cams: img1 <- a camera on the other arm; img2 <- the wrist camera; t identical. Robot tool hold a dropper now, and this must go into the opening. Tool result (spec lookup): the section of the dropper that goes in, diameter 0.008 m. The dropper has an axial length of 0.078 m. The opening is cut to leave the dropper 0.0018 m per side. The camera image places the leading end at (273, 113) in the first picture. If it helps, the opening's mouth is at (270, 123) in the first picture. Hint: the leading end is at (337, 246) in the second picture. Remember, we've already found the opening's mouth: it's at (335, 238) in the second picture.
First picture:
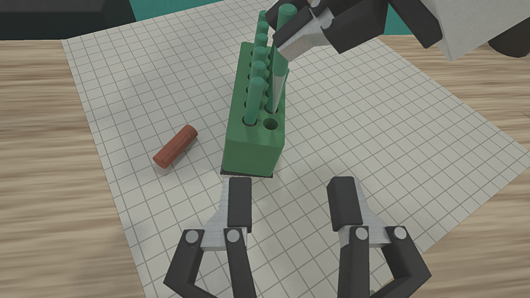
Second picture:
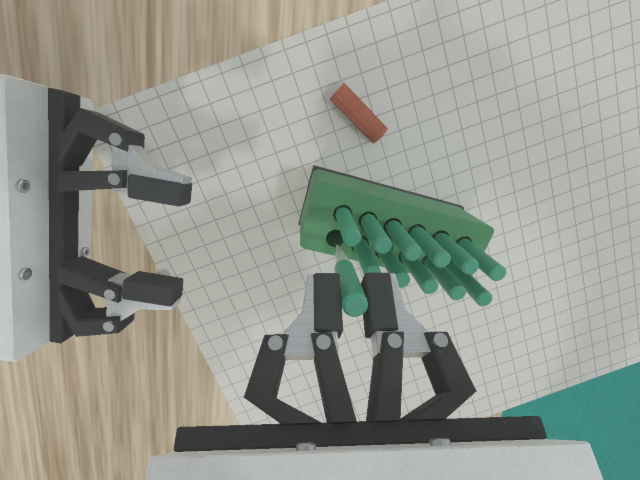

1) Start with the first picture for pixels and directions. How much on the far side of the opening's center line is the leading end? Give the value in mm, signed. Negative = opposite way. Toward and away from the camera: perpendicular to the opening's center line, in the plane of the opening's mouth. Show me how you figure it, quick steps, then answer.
The first picture: leading end at (273, 113), opening at (270, 123)
The second picture: leading end at (337, 246), opening at (335, 238)
Let g be the gap along the axis, d the offset away from the first picture's camera, and s the offset to the right in the first picture
s ≈ -0.1 mm
In the first picture it looks 7.8 mm out along the axis: 0.66 g + 0.75 d = 7.8
In the second picture it looks 0.1 mm across the axis (right is positive): 0.75 d - 0.66 s = 0.1
Solving: g = 11.8 mm, d = 0.0 mm
=> 0.0
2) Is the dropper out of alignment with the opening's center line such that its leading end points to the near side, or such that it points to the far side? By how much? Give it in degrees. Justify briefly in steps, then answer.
If it were straight, the dropper would be seen about 43° from end-on
It's seen about 39° from end-on
Its tail end leans 43 - 39 = 4° to the near side, so its leading end points to the far side
=> 4° to the far side
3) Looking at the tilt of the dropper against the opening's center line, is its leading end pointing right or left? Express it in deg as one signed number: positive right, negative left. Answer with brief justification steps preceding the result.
Leading end at (273, 113)
50 mm back along its center line: (281, 56)
If it were straight, that would be at (292, 54)
The difference has a component of 9.8 px left
At about 1.8 px/mm, that's 9.8 / 1.8 = 5.4 mm
Its tail end leans asin(5.4 / 50) = 6° that way, so its leading end points right
=> 6
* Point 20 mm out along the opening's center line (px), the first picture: (276, 105)
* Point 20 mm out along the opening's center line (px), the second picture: (338, 251)
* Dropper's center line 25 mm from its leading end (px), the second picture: (341, 259)
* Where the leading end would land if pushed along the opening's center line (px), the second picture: (335, 238)
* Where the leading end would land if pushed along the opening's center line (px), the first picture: (270, 123)
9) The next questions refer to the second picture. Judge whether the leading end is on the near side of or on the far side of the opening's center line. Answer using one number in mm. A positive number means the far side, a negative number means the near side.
0.0
